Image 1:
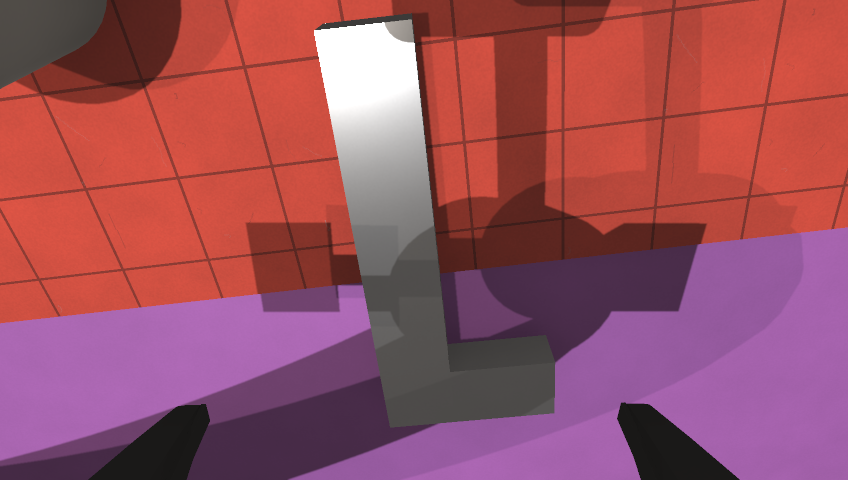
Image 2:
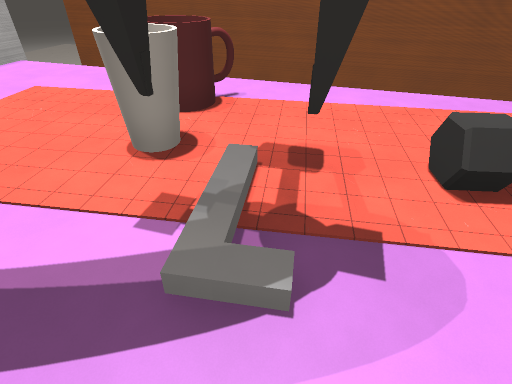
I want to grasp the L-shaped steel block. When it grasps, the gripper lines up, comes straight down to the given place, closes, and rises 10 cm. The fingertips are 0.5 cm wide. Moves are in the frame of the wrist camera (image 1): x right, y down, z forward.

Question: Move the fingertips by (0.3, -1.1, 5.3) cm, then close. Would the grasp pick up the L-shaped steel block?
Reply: No.

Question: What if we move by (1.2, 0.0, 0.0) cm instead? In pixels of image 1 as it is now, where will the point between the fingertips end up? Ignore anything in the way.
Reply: (471, 410)

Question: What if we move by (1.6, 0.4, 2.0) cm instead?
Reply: (479, 401)
